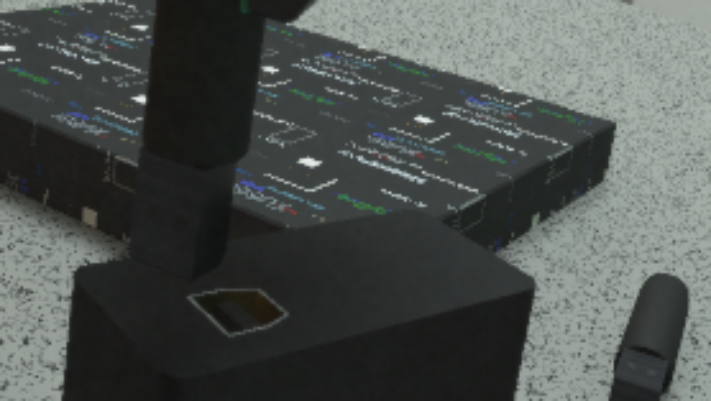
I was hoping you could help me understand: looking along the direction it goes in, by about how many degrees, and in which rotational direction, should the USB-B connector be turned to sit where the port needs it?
24° clockwise
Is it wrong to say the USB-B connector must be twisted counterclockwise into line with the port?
Yes
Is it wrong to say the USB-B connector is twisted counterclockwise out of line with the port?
No
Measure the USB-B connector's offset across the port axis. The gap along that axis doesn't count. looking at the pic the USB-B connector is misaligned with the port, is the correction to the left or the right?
to the right
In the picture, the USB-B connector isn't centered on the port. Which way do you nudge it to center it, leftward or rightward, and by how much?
Rightward, 6.8 mm
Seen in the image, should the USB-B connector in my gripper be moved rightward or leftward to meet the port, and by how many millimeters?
Rightward, 6.8 mm
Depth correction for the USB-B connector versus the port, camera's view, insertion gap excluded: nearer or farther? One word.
farther
